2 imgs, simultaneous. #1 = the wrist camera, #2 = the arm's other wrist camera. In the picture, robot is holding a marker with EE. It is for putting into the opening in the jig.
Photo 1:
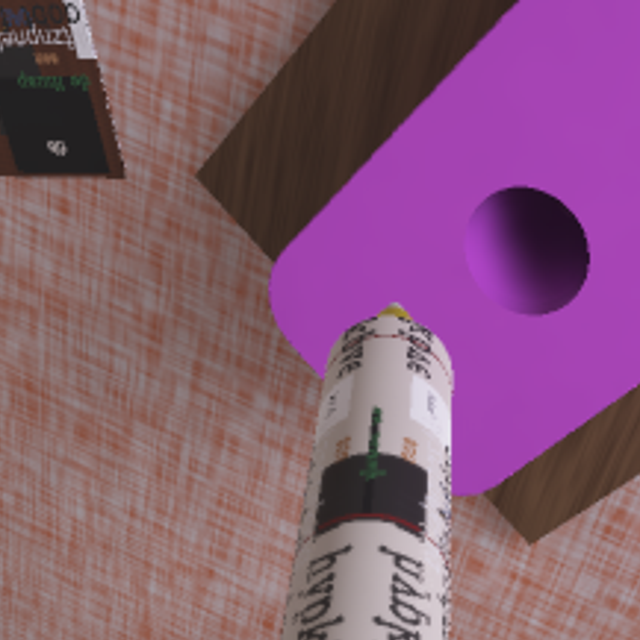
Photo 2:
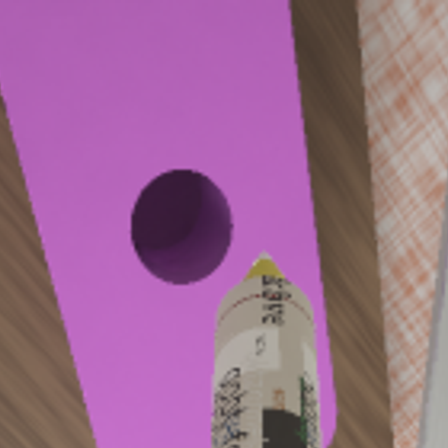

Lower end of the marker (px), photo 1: (395, 307)
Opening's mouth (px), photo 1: (526, 252)
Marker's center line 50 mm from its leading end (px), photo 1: (376, 518)
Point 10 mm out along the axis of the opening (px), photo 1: (502, 280)
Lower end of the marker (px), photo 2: (264, 256)
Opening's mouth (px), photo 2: (182, 228)
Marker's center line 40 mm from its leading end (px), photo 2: (265, 409)
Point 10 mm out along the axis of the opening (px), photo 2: (190, 238)
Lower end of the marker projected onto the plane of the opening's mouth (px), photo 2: (224, 219)
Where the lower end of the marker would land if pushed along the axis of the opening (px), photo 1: (490, 208)

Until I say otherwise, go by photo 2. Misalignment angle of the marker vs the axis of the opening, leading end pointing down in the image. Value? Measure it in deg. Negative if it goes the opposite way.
-18

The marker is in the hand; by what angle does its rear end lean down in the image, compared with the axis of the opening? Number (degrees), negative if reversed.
18

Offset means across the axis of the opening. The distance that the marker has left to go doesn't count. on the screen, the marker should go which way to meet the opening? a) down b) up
a

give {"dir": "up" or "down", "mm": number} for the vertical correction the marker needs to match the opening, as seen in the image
{"dir": "down", "mm": 1.3}

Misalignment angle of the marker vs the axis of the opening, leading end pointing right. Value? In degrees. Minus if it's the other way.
11

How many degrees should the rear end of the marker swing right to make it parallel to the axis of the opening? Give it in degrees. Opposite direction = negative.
11

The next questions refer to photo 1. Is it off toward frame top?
Yes

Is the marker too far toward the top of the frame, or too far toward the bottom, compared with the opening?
Too far toward the top
